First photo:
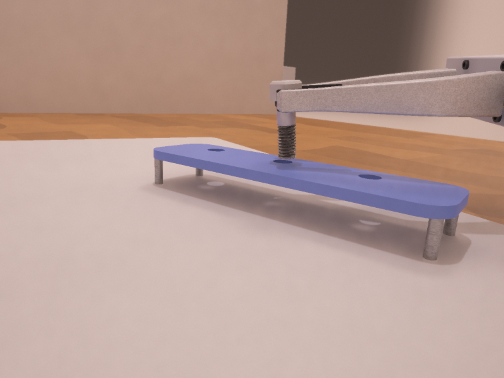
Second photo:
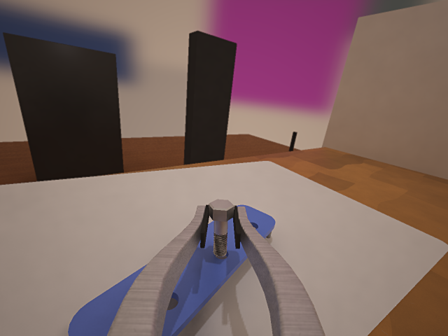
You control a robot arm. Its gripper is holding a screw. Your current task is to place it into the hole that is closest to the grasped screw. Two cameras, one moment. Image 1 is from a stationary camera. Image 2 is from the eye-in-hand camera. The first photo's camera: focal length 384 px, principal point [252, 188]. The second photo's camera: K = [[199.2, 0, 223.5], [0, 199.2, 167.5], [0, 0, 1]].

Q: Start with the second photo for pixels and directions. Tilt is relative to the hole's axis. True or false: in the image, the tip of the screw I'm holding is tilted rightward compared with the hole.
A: True

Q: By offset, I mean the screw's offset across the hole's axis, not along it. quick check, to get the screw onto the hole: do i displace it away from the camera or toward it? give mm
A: away from the camera, 2.1 mm

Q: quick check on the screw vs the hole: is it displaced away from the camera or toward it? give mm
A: toward the camera, 2.1 mm

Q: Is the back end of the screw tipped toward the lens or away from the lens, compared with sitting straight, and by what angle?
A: Away from the lens, 5°

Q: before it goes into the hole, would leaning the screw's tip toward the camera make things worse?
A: yes
